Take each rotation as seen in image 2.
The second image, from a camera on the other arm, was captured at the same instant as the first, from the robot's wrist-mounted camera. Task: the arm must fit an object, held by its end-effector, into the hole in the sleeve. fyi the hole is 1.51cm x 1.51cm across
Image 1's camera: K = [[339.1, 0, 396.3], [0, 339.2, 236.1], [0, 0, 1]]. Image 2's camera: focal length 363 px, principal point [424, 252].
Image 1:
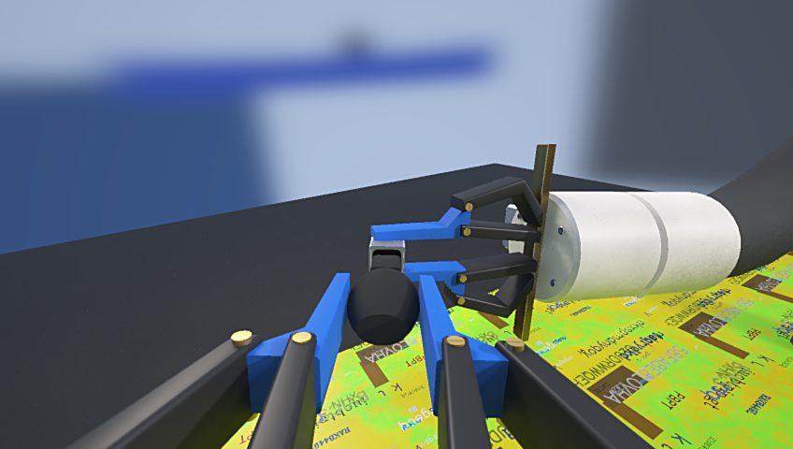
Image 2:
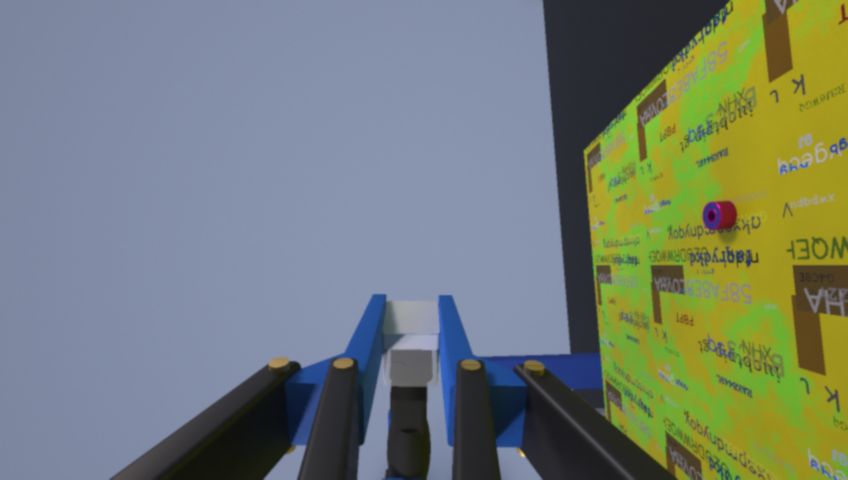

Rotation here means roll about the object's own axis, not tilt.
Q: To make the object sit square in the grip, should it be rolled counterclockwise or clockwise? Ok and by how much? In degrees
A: 0°
